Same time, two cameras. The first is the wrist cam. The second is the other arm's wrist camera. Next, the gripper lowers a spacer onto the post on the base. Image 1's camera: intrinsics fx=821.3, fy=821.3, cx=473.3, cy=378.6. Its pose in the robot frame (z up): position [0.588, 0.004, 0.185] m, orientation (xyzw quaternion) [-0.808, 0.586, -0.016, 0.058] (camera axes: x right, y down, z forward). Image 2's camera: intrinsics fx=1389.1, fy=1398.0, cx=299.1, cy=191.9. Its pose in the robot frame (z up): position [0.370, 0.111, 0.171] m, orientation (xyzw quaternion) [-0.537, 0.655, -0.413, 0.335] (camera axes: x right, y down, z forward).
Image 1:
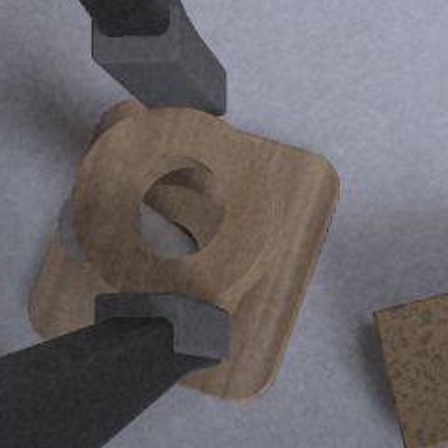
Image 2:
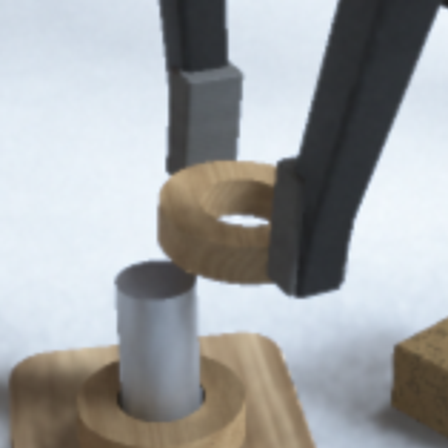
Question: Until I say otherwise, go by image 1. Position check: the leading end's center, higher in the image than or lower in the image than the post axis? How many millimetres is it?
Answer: 0 mm

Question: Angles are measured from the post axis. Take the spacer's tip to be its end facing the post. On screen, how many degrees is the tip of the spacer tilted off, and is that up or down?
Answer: 5°, up

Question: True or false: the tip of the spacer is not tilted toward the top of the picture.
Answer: False

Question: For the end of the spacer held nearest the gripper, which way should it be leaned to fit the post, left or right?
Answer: left
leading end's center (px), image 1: (189, 217)
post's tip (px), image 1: (99, 223)
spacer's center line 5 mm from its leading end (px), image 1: (179, 211)
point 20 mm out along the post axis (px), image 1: (38, 186)
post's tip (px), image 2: (155, 279)
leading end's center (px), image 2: (242, 239)
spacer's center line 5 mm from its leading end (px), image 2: (244, 217)
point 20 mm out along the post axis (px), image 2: (151, 186)
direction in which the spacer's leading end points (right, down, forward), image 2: [-0.09, 0.87, 0.48]
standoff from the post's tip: 4 mm
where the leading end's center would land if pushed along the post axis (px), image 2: (242, 258)
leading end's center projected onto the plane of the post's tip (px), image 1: (198, 224)
